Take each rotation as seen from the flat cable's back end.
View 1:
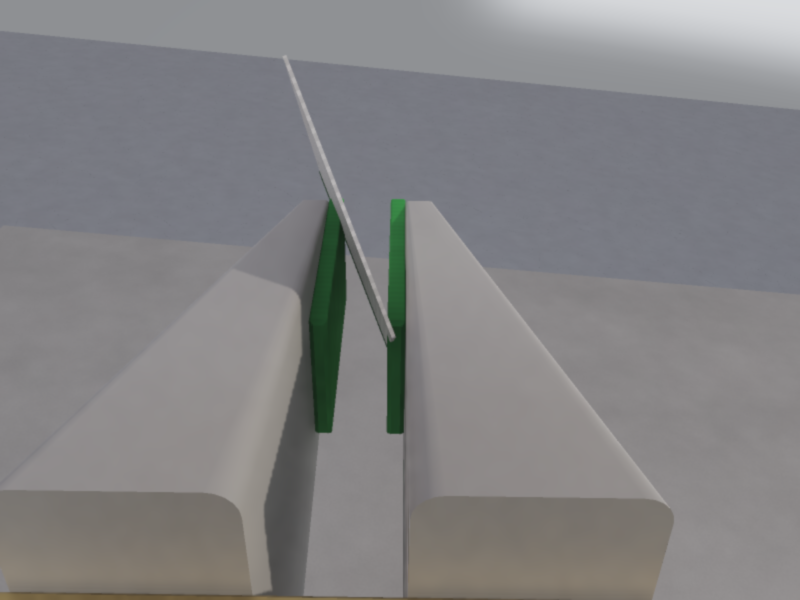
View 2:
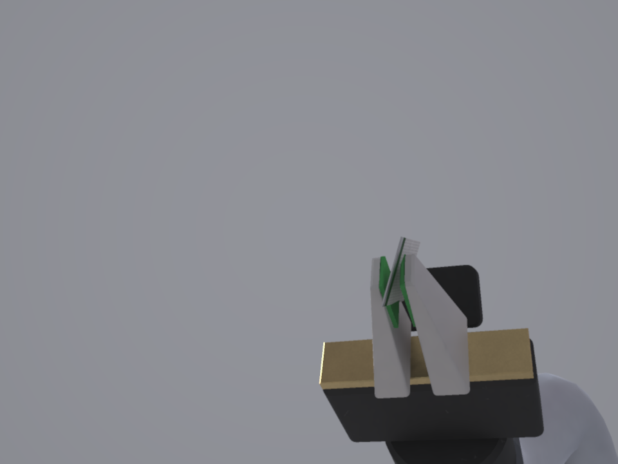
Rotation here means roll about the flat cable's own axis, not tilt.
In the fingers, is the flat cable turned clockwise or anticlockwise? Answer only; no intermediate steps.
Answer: Anticlockwise

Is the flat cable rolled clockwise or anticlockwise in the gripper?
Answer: Anticlockwise
